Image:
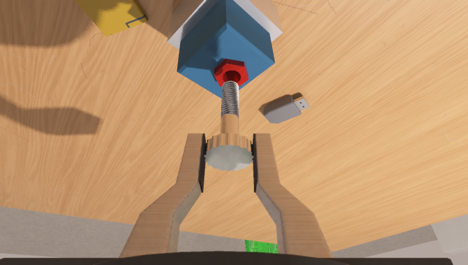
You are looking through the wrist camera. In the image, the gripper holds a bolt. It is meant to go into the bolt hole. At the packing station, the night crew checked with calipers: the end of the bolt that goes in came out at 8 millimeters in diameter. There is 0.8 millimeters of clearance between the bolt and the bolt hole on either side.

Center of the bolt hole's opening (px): (231, 77)
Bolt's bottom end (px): (230, 86)
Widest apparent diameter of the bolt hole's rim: 19 px
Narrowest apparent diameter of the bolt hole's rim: 14 px
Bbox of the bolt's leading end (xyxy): [222, 80, 238, 92]
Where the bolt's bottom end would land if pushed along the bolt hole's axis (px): (229, 71)
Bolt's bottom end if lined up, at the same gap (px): (232, 92)
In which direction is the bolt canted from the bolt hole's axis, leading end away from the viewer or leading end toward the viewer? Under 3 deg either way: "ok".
ok
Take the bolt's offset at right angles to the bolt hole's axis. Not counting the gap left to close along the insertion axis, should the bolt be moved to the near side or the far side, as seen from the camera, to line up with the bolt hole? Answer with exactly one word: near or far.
far
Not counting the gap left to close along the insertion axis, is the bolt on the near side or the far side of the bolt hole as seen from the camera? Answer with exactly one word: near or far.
near
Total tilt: 3 deg
